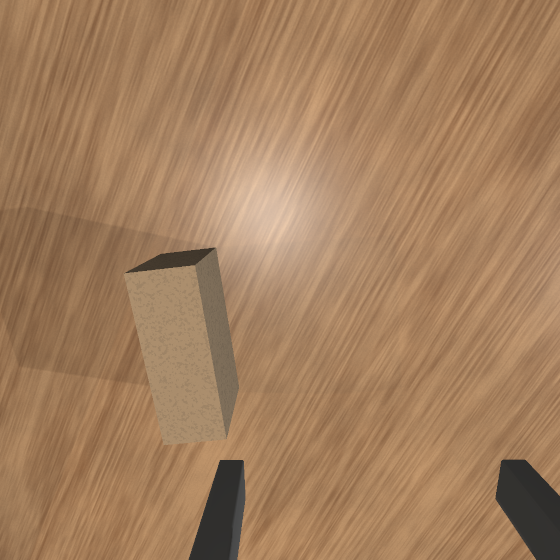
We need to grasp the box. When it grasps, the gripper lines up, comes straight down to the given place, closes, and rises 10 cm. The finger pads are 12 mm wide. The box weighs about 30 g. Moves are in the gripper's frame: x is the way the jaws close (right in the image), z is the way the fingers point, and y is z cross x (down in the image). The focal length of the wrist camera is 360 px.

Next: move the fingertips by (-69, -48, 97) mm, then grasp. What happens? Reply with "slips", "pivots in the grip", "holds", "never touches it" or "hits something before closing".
never touches it

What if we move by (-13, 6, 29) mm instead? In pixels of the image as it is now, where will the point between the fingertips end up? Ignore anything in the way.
(309, 426)

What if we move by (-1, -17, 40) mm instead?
(344, 348)

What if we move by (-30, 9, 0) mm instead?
(250, 509)

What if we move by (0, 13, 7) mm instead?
(362, 500)

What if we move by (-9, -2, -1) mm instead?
(332, 476)

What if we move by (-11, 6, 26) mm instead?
(316, 432)
